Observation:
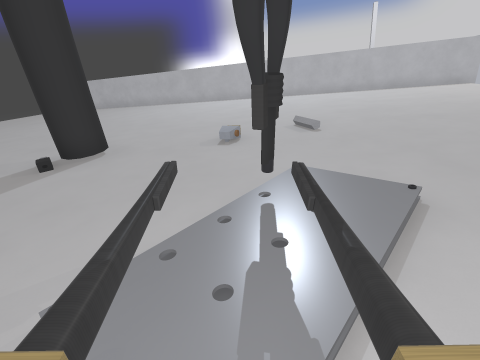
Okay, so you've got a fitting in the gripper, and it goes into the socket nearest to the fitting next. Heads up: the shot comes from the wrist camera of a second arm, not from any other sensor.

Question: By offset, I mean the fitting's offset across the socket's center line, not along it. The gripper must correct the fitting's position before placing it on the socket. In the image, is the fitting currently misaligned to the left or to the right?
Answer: To the right
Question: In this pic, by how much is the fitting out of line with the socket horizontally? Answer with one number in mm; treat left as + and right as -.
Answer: -3.3 mm
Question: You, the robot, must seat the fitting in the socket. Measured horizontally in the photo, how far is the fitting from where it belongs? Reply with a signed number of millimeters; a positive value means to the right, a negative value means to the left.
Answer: +3.3 mm
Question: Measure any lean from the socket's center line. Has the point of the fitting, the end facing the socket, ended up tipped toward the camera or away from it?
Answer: Away from it
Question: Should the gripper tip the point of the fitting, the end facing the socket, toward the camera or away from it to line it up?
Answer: Toward the camera
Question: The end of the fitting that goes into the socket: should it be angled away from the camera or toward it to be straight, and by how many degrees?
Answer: Toward the camera, 6°
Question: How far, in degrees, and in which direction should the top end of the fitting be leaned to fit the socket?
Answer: 4° to the left
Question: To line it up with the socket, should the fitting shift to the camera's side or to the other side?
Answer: the camera's side
